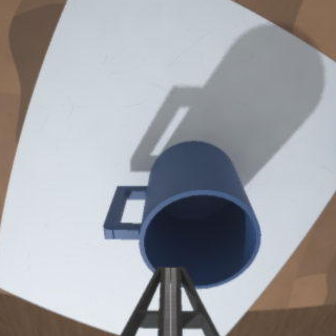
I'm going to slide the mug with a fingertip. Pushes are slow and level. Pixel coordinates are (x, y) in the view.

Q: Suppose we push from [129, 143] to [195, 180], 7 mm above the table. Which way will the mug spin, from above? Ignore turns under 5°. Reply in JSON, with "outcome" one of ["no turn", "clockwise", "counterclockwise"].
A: {"outcome": "clockwise"}
